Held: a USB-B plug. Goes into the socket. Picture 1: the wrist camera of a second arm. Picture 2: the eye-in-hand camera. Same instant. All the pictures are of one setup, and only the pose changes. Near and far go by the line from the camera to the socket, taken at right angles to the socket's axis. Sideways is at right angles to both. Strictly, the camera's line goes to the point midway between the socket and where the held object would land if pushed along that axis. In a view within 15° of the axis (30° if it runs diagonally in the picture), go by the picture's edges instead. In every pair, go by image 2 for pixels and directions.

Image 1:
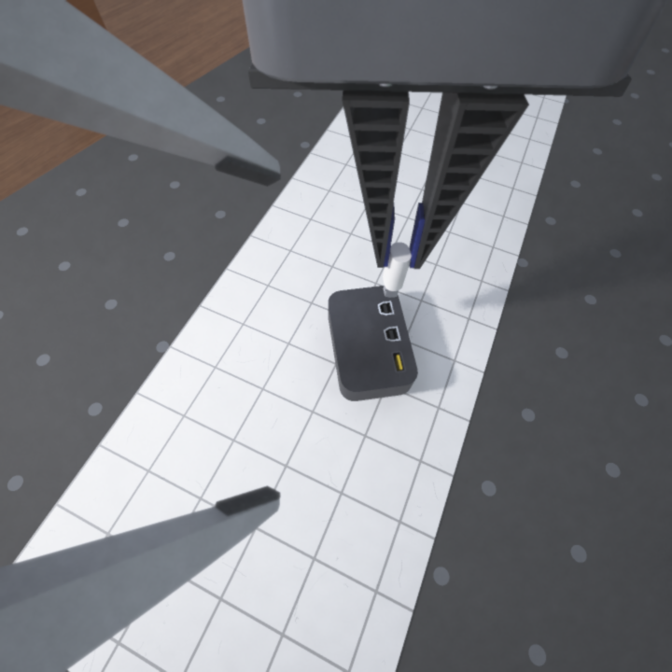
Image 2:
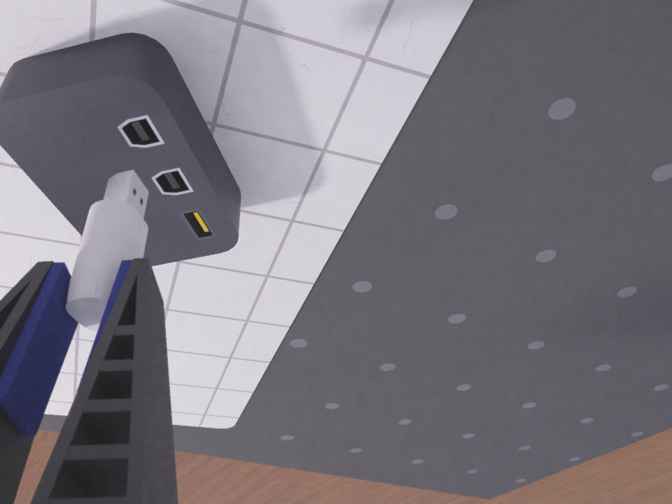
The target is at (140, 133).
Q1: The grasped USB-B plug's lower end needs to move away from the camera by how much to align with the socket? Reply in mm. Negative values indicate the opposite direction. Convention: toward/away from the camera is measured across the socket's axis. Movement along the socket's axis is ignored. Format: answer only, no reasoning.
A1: 0.1

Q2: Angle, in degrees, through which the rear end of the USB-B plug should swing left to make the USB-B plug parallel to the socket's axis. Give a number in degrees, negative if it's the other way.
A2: 0.2

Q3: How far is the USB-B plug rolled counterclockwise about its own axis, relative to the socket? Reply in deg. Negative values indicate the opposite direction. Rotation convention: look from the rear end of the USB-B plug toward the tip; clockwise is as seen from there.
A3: 0.0

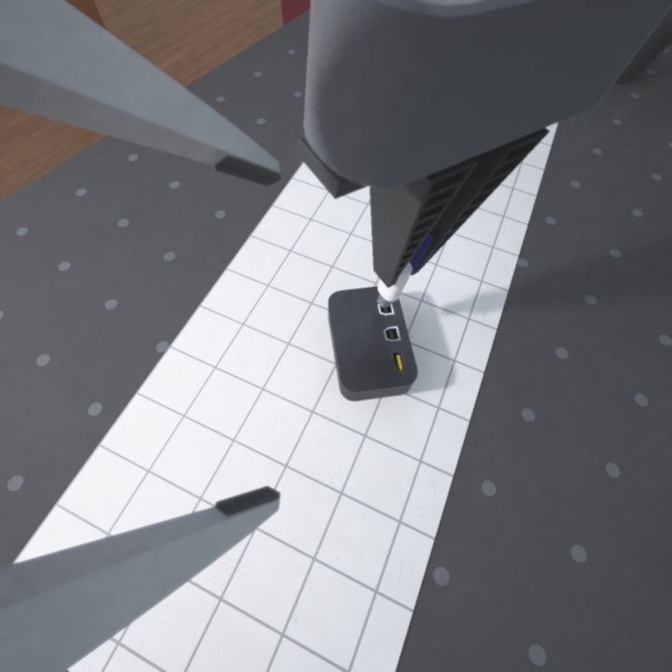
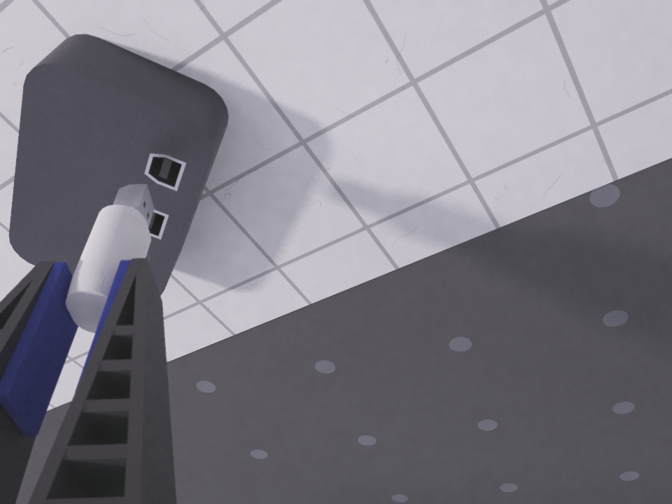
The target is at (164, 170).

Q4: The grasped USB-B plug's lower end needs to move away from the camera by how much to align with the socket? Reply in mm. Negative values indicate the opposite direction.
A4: -2.5

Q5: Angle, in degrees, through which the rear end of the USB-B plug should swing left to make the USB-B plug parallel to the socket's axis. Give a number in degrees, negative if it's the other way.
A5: 6.5

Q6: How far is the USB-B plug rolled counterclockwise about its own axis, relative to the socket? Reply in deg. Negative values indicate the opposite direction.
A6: 25.6

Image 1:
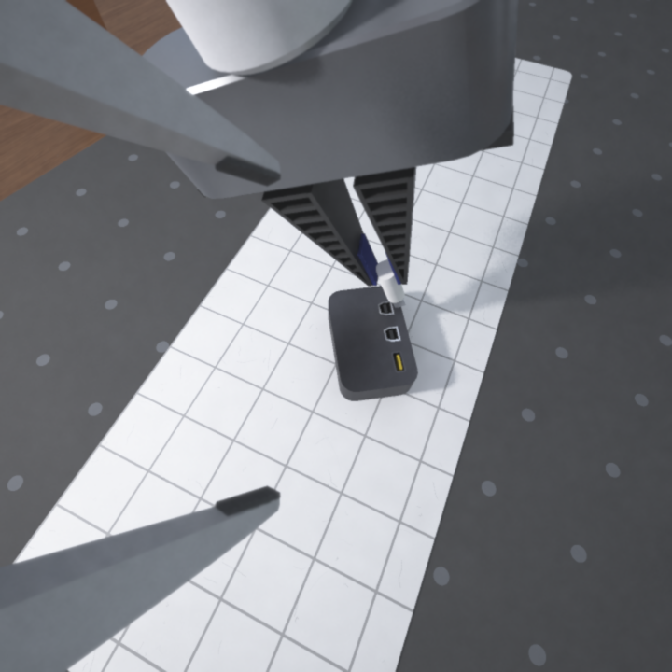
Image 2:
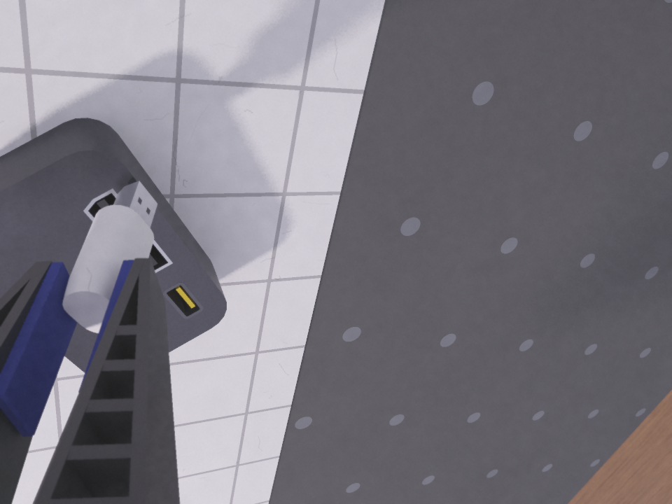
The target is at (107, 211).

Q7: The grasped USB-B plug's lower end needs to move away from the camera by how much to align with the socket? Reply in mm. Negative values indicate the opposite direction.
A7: 5.1

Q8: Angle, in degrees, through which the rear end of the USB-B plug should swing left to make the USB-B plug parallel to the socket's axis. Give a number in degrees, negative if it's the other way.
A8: -20.1

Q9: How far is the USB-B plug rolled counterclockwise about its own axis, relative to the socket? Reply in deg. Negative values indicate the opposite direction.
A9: 2.7

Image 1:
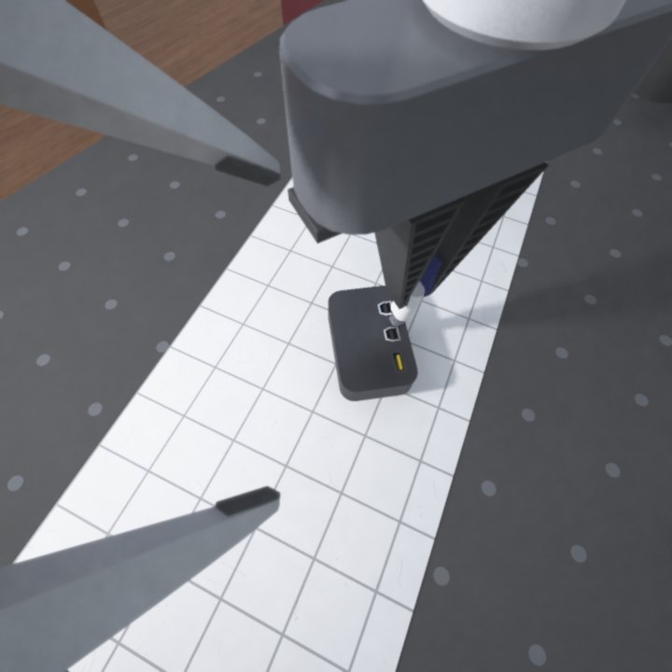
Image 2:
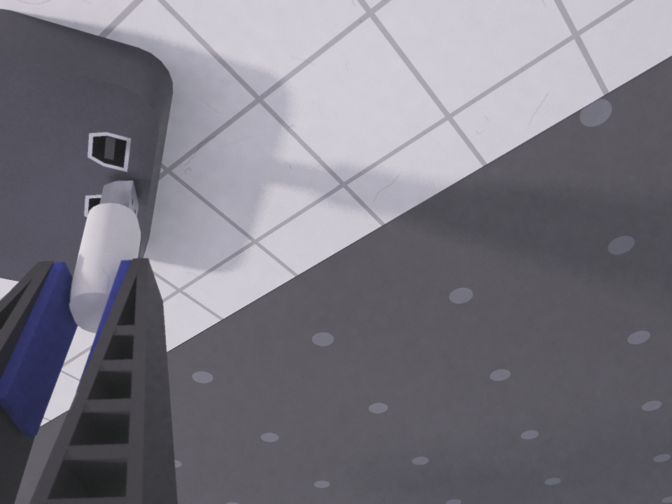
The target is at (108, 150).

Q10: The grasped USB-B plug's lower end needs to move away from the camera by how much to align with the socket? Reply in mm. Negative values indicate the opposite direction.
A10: -9.9

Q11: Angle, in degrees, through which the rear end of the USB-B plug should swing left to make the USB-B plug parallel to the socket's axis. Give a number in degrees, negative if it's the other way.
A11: 6.5

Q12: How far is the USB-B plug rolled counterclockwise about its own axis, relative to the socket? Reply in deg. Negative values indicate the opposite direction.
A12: 15.2

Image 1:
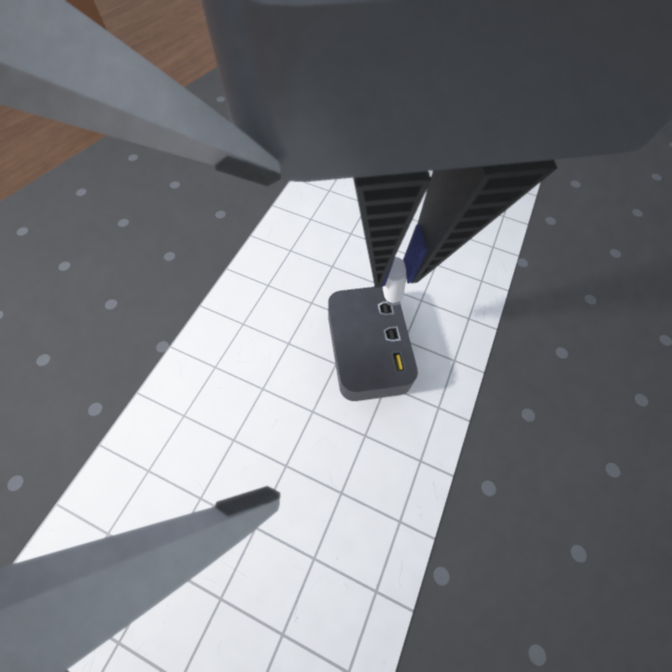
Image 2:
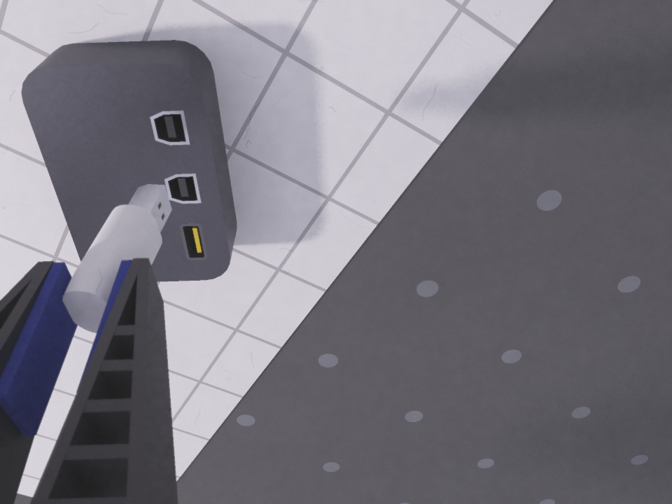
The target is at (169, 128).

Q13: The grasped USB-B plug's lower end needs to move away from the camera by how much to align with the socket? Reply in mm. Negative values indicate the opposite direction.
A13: -6.9

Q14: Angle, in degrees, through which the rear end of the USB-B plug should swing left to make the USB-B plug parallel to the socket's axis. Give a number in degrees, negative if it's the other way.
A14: -3.6

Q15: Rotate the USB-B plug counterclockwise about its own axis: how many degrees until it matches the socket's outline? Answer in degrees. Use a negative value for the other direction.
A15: 0.0
